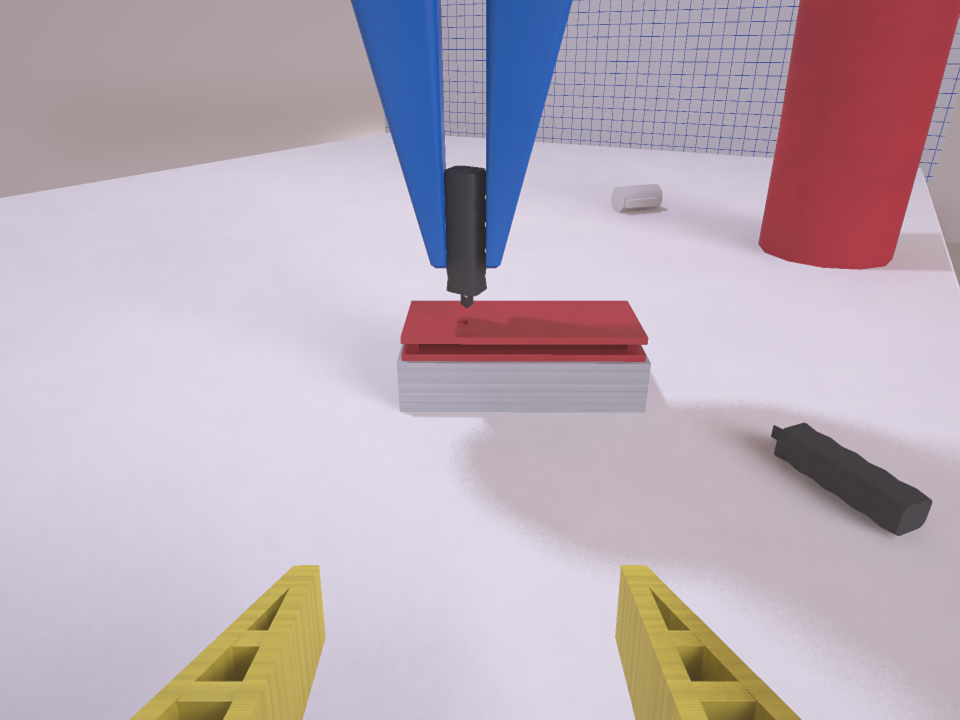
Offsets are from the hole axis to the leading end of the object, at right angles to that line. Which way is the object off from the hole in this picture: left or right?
right

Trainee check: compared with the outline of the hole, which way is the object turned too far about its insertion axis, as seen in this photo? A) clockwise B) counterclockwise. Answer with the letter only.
A

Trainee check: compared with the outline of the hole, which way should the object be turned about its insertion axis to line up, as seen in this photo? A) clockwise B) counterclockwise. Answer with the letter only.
B

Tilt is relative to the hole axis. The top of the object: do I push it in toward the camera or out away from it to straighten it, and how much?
Out away from the camera, 3 degrees
